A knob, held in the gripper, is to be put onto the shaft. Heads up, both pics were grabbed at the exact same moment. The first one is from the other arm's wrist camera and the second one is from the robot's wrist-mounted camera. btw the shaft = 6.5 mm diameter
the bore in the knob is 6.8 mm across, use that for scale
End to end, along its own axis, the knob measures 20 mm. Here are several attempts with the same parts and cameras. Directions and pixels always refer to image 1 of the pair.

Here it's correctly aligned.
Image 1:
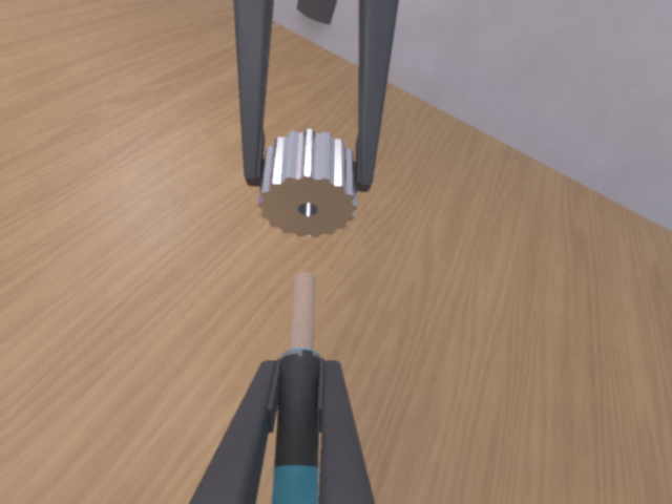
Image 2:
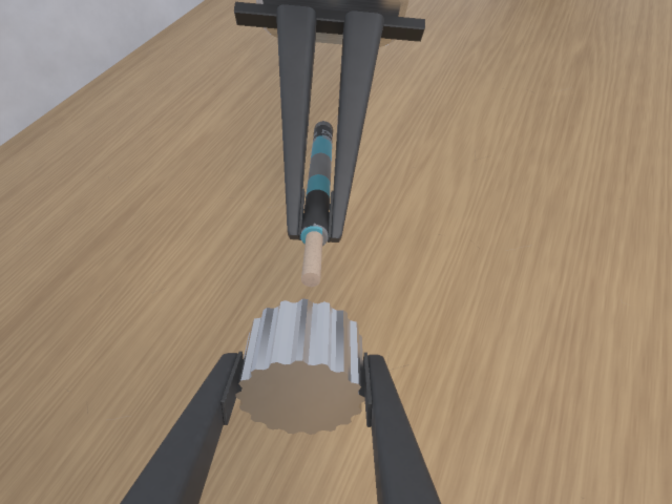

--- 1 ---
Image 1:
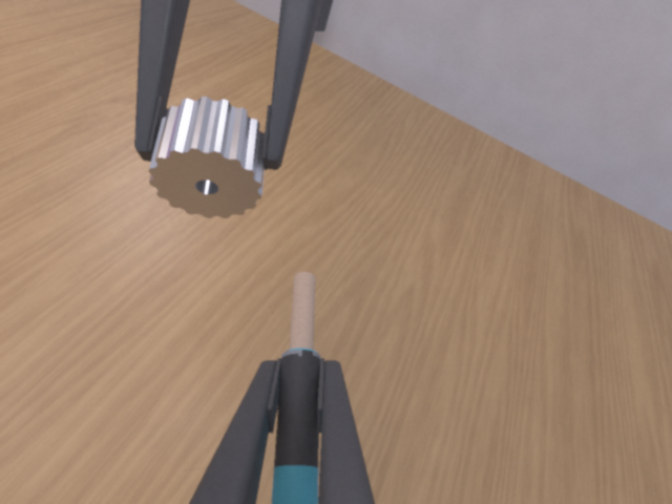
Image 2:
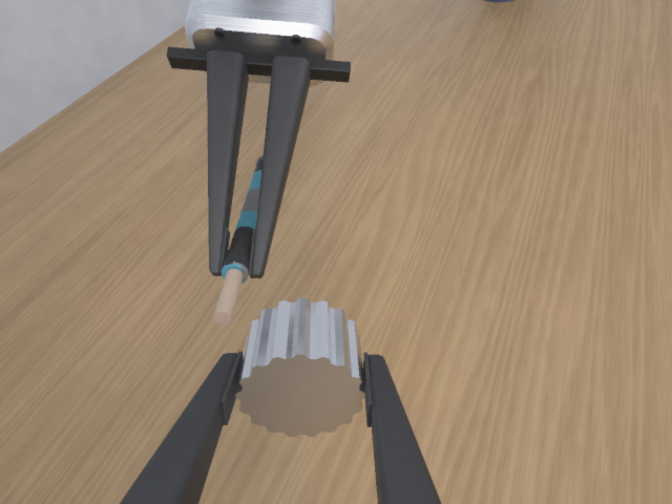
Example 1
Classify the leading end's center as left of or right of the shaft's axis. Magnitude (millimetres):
31.7 mm left

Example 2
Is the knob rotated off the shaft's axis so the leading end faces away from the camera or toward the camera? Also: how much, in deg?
2.0° away

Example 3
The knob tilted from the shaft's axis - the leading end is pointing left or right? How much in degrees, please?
1.5° right

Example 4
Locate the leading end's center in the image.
(206, 187)

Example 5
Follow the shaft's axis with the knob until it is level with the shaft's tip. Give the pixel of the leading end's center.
(193, 250)

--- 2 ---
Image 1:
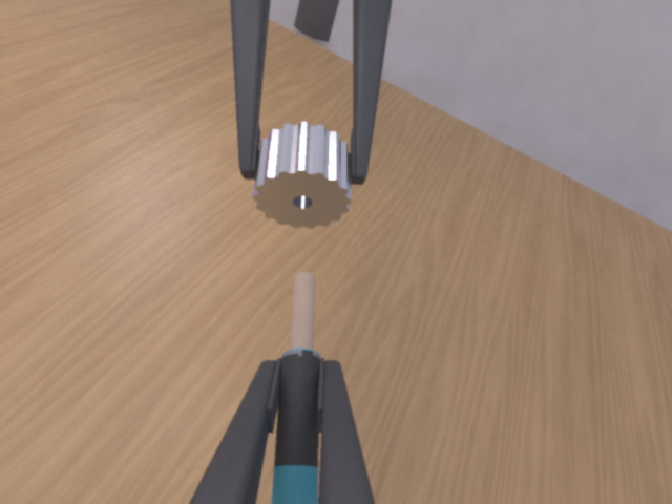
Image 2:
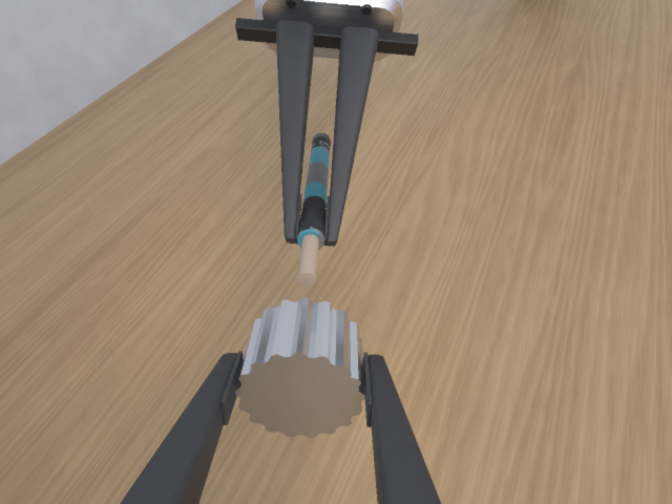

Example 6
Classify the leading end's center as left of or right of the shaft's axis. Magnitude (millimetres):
1.8 mm left

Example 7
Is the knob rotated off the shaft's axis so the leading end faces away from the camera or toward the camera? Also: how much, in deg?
3.0° away

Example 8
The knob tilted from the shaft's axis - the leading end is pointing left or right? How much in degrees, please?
0.1° left

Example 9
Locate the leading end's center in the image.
(302, 202)

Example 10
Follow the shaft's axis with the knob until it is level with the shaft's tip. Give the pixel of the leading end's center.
(298, 276)

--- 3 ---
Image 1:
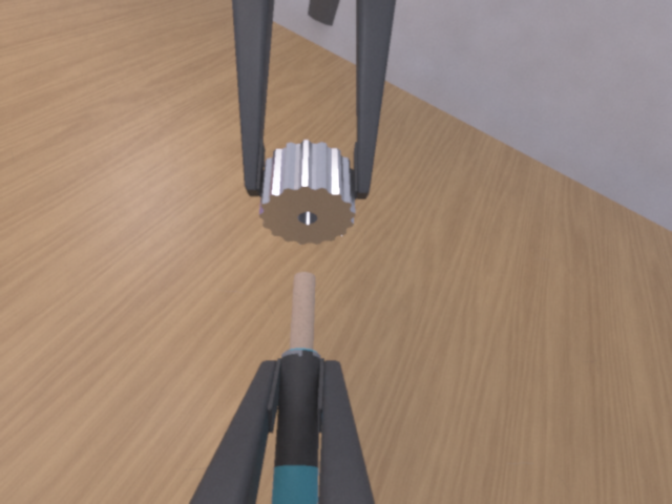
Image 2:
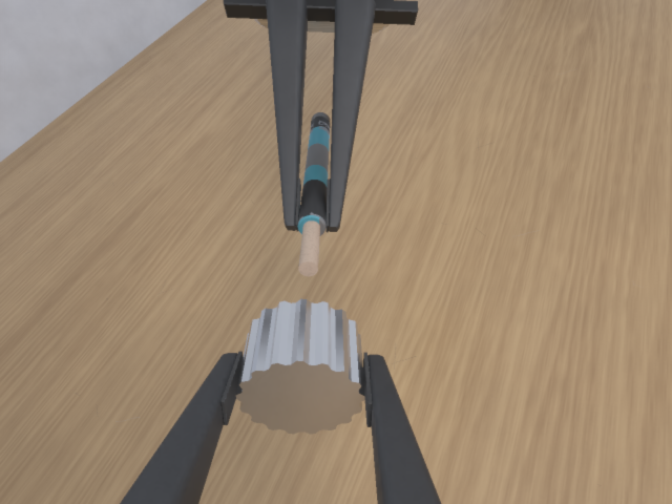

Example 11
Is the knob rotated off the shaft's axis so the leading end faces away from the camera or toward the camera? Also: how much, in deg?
0.3° toward

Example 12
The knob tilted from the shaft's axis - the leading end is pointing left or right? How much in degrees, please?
1.0° right

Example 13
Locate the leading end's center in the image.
(307, 218)

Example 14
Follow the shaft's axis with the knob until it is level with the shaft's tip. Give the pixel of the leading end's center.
(304, 284)

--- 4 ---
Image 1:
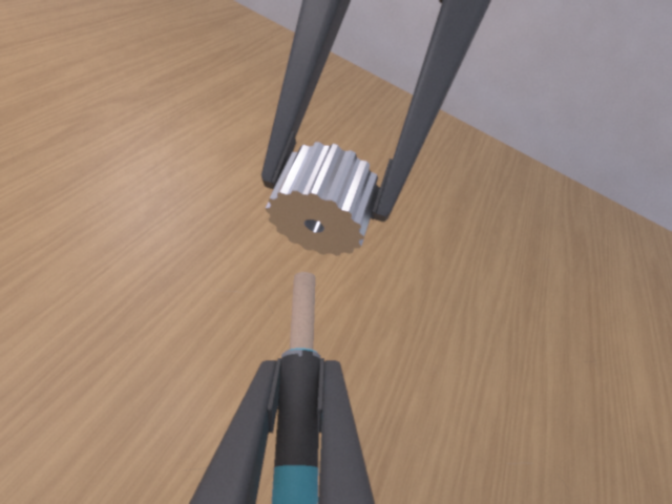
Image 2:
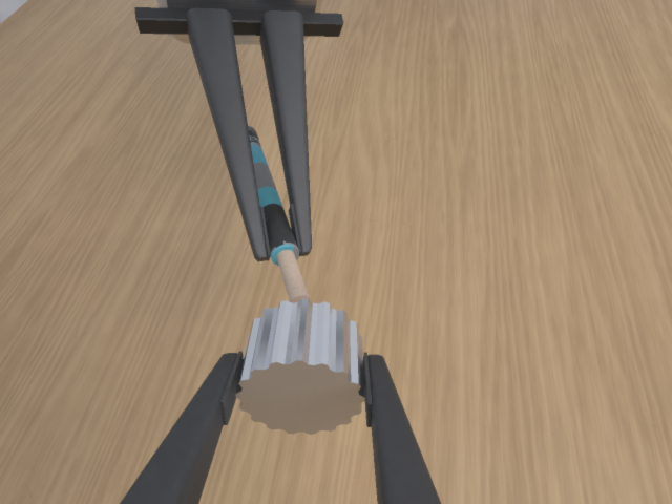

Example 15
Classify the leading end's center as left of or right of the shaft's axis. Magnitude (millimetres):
2.3 mm right

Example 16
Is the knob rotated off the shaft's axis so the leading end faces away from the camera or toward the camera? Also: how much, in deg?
2.2° away

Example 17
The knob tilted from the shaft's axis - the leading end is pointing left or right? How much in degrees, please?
17.3° left

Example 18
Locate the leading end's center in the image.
(314, 226)

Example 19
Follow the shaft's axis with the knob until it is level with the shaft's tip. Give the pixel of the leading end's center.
(312, 273)
